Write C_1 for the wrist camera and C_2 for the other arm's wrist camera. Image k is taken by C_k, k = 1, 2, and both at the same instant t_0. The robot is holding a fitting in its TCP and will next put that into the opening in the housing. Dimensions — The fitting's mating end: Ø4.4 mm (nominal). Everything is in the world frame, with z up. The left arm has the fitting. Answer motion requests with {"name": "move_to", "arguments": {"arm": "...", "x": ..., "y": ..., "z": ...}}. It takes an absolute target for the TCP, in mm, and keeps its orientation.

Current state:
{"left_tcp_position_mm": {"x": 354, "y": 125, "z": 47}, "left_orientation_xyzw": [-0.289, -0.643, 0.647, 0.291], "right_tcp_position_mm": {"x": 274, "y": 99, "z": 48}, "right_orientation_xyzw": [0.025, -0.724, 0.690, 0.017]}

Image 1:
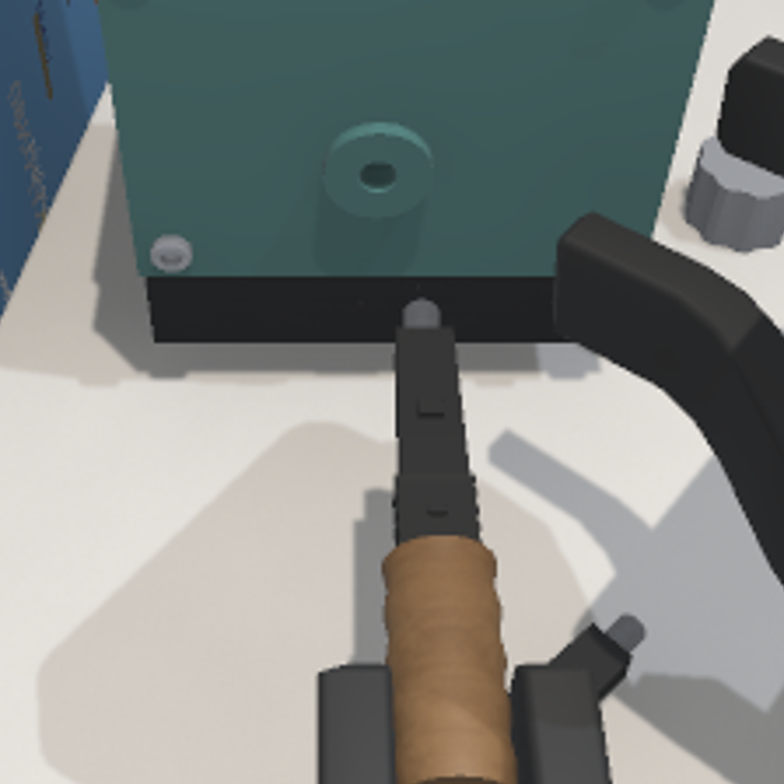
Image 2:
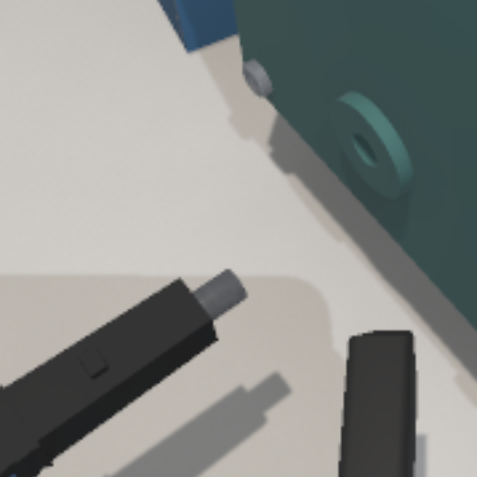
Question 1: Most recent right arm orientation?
[0.025, -0.724, 0.690, 0.017]
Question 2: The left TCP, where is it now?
{"x": 354, "y": 125, "z": 47}
